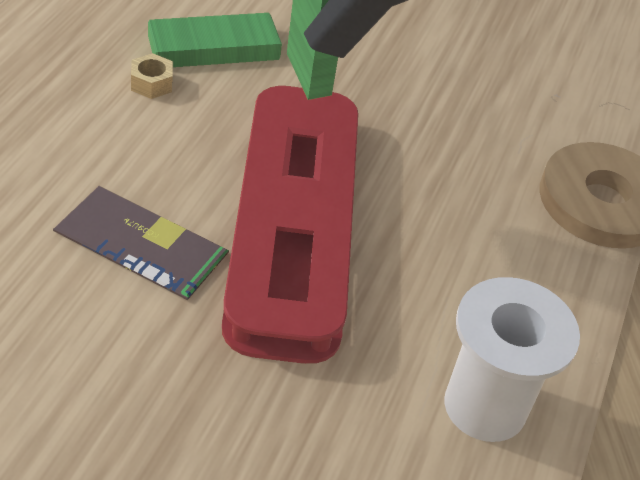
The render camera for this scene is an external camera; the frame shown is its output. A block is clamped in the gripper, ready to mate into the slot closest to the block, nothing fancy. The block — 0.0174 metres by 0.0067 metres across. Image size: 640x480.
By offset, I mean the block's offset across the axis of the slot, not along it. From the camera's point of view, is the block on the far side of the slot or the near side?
The near side

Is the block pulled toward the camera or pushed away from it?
pulled

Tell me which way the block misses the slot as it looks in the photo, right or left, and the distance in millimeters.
Left, 1.5 millimeters

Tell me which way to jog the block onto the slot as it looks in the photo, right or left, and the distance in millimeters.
Right, 1.5 millimeters

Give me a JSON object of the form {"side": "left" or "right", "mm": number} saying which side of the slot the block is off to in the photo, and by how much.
{"side": "left", "mm": 1.5}

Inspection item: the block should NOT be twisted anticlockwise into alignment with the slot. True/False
True

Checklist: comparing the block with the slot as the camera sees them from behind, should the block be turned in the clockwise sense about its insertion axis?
Yes

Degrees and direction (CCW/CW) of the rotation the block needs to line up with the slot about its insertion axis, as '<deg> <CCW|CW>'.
24 CW

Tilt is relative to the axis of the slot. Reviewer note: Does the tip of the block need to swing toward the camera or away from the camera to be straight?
The tip needs to swing 7° toward the camera.
